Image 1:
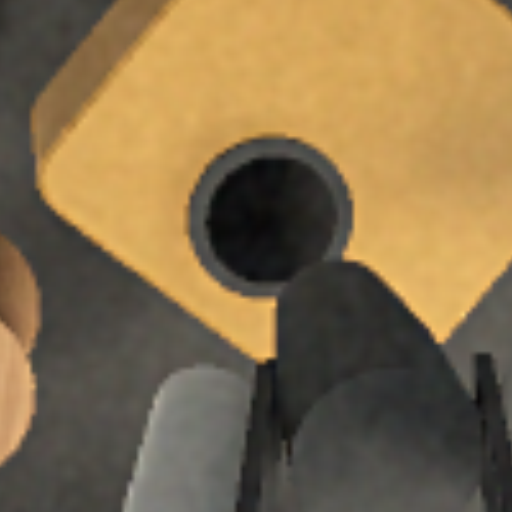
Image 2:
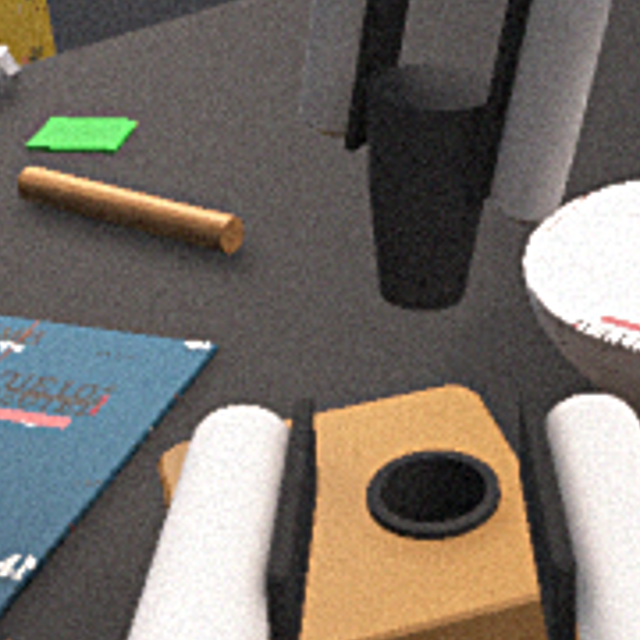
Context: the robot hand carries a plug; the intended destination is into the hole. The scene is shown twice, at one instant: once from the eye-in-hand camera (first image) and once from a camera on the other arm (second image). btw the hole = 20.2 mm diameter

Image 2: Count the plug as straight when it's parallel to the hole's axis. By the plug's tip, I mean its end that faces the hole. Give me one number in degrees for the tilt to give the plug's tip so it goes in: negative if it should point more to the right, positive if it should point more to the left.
-5°
